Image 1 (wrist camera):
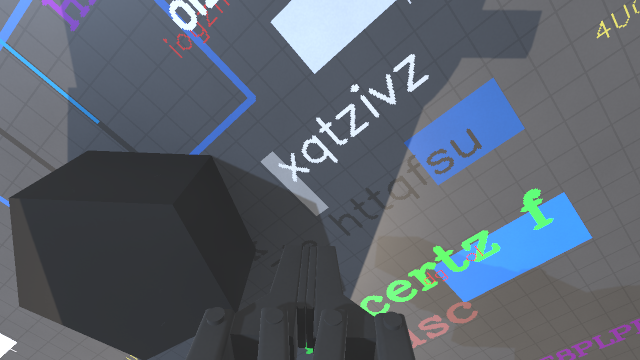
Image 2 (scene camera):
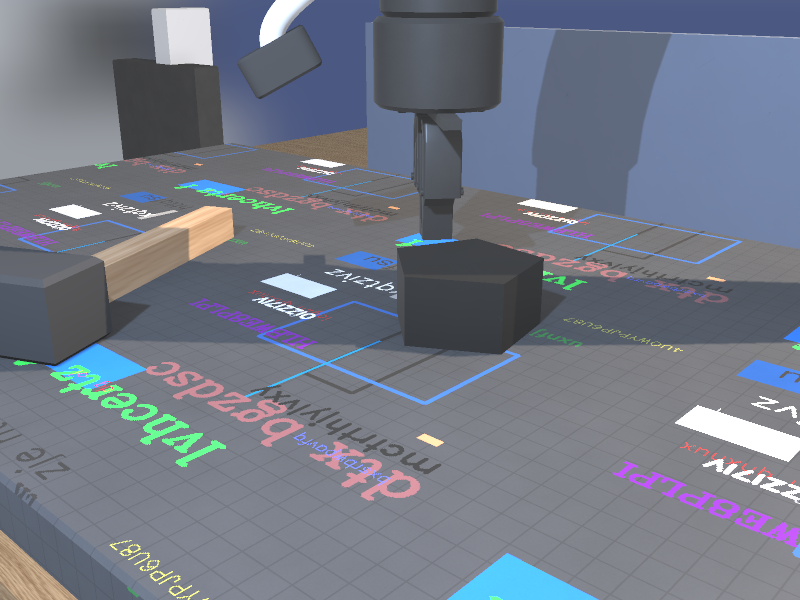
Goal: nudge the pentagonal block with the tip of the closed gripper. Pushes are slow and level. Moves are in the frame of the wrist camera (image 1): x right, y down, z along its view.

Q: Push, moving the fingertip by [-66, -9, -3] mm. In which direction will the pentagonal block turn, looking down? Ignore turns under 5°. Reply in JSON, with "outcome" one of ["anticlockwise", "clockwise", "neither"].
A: {"outcome": "anticlockwise"}

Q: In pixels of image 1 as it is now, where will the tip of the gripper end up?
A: [118, 242]
